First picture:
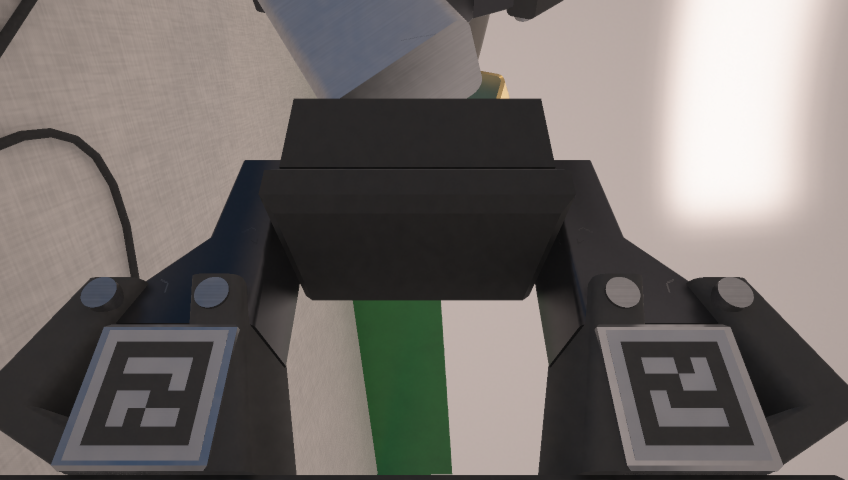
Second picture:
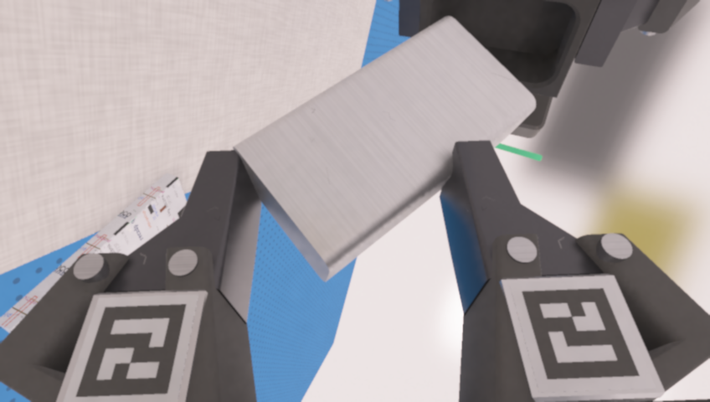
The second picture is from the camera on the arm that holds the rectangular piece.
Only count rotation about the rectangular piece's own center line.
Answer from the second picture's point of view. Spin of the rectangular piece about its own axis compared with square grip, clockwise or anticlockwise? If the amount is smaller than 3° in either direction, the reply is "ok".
clockwise
